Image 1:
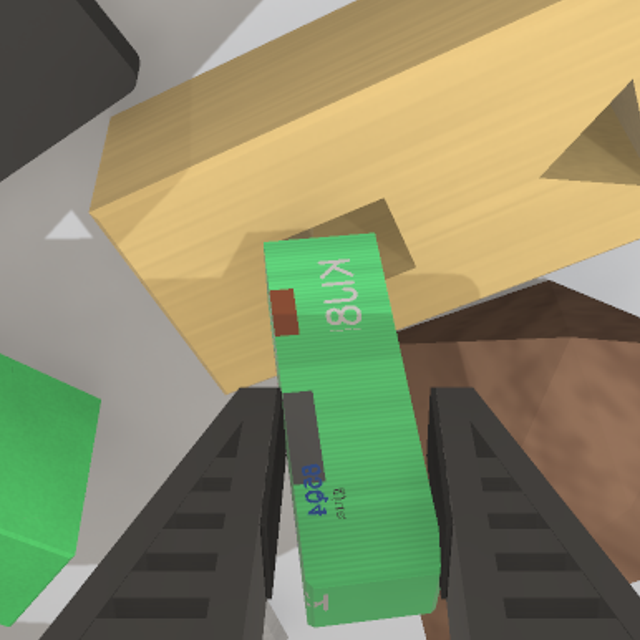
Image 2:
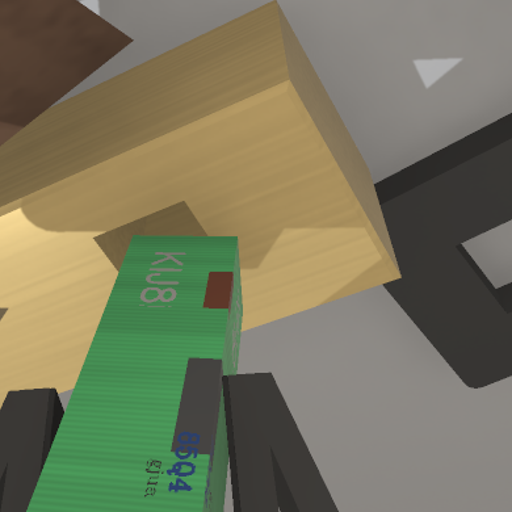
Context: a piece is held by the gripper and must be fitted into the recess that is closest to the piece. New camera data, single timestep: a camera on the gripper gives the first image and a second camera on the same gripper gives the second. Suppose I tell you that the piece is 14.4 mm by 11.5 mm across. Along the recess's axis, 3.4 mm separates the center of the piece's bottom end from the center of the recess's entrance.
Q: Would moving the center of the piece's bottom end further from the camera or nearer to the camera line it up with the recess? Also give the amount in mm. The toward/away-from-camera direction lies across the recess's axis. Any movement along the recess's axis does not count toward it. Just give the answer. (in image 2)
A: 0 mm
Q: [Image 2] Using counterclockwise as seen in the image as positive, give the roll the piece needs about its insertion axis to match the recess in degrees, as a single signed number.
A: 23
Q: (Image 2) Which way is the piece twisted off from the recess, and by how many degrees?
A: Clockwise, 23°
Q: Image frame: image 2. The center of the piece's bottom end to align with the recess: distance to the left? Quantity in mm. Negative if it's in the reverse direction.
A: 4
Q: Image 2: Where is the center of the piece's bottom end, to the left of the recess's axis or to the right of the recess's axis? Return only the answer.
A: Right
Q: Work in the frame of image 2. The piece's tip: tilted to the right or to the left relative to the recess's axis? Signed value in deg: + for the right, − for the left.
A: 6
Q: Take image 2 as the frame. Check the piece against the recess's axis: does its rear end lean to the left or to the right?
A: Left
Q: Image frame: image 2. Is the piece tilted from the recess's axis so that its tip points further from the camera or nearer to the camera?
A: Further
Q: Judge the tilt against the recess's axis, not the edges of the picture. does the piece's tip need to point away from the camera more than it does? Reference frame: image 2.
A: no
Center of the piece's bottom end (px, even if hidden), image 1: (319, 265)
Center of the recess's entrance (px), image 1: (349, 254)
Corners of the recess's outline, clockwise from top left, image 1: (280, 240), (384, 197), (416, 267), (318, 305)
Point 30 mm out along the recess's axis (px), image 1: (367, 404)
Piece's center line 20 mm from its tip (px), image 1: (338, 383)
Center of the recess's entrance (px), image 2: (158, 249)
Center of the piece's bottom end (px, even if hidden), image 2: (188, 270)
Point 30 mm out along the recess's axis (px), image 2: (137, 443)
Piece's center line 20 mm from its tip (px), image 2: (165, 369)
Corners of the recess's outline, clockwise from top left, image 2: (92, 237), (184, 200), (225, 261), (135, 295)
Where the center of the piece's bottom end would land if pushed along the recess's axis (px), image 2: (189, 252)
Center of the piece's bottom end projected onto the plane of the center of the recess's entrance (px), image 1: (317, 250)
